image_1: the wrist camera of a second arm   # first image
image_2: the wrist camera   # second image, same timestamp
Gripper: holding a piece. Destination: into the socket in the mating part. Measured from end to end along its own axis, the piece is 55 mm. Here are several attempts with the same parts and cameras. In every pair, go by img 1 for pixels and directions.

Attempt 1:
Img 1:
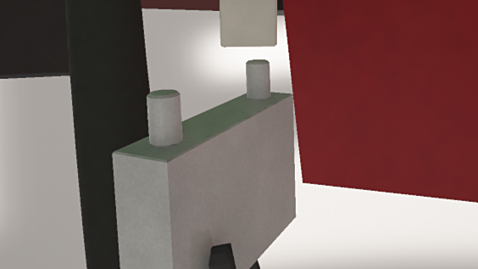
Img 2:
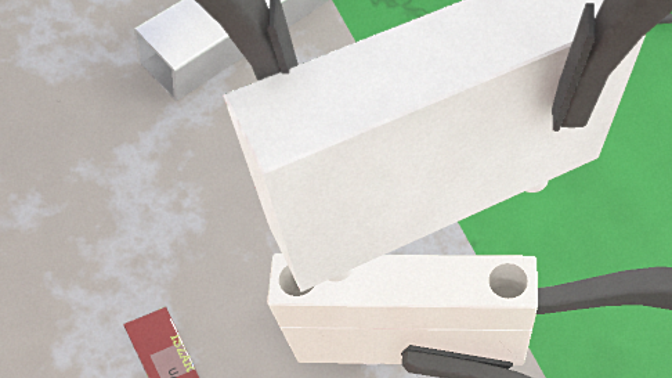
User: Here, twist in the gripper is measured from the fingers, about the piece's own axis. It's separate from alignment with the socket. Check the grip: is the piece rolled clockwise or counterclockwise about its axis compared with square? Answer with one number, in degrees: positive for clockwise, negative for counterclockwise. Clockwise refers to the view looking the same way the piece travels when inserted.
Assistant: -29
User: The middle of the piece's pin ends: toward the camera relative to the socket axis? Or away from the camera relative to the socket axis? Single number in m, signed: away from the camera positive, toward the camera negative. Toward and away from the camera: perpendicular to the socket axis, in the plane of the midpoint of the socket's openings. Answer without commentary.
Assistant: -0.0073
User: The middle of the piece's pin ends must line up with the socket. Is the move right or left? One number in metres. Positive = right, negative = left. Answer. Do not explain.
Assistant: 0.0087
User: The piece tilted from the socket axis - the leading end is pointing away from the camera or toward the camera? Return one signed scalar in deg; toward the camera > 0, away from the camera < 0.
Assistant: -3
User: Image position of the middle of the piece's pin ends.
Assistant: (217, 74)
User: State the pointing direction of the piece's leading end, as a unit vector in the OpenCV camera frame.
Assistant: [-0.03, -0.99, -0.12]

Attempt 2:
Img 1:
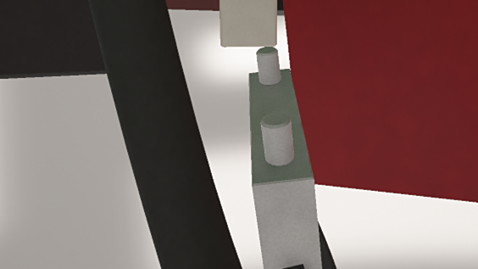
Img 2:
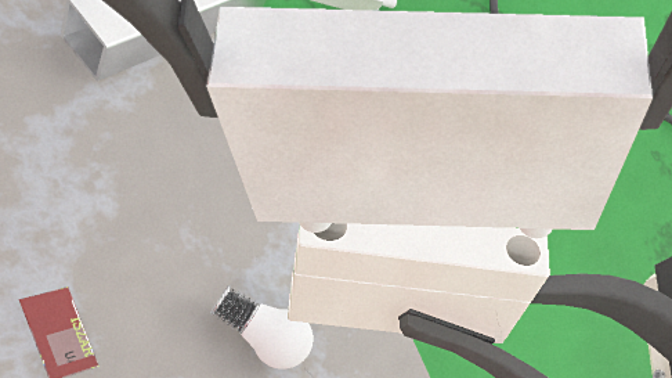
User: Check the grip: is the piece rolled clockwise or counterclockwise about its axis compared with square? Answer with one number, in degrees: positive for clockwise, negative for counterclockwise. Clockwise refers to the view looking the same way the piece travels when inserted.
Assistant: 0
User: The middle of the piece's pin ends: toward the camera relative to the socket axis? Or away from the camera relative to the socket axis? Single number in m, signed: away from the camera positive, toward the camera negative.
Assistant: 0.0040
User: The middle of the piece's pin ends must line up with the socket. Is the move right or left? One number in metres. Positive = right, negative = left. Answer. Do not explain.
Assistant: -0.0062
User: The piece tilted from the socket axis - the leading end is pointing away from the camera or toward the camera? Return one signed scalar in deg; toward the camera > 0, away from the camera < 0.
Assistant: 11
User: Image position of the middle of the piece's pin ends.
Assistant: (270, 79)
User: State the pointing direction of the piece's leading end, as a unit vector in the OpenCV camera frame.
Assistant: [-0.11, -0.93, -0.35]

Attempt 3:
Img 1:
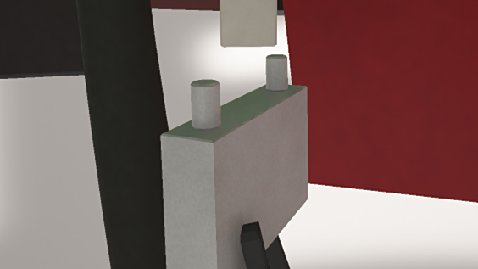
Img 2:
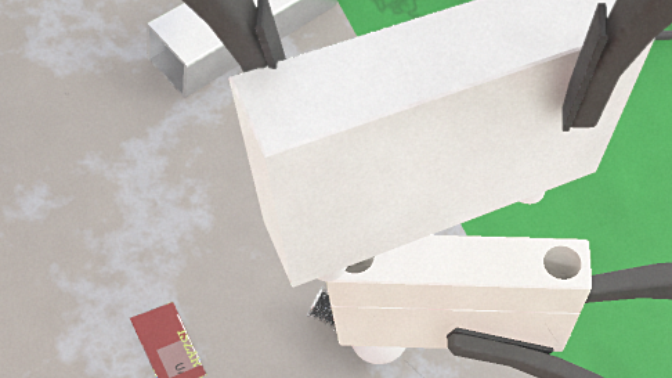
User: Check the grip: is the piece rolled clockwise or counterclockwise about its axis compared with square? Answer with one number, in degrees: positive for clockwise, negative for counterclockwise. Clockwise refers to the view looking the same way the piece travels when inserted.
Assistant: -27
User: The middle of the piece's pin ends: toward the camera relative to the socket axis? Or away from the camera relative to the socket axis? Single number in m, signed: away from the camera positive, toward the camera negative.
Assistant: 0.0066
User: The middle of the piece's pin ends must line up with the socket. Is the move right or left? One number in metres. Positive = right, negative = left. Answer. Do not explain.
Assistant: 0.0009
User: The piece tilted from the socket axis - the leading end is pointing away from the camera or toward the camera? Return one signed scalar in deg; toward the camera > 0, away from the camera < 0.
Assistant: -2
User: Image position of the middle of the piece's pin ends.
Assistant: (245, 66)
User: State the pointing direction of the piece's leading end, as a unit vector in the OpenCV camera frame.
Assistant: [-0.02, -0.99, -0.12]

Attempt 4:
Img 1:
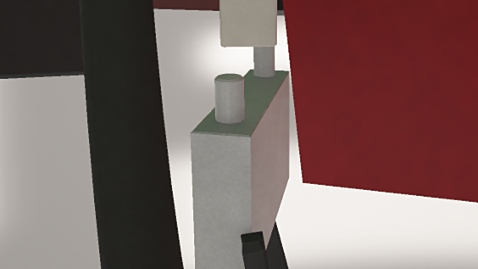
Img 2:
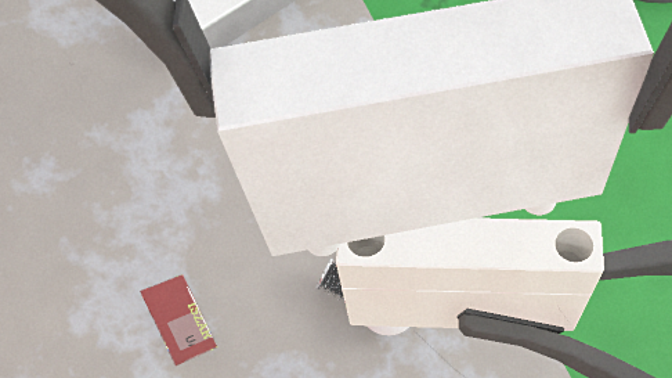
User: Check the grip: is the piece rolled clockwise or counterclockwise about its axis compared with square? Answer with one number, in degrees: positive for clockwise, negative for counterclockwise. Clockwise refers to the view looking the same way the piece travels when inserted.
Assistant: -13
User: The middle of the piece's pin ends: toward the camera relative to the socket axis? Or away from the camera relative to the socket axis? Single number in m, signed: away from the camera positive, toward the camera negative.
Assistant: 0.0087
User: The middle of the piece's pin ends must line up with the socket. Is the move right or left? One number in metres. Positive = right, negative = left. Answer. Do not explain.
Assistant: -0.0002
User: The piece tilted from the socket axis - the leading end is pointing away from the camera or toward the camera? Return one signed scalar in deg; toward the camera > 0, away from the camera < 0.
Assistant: 1
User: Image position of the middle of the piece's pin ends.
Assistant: (249, 57)
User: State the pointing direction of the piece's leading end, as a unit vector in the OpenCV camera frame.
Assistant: [-0.01, -0.98, -0.18]
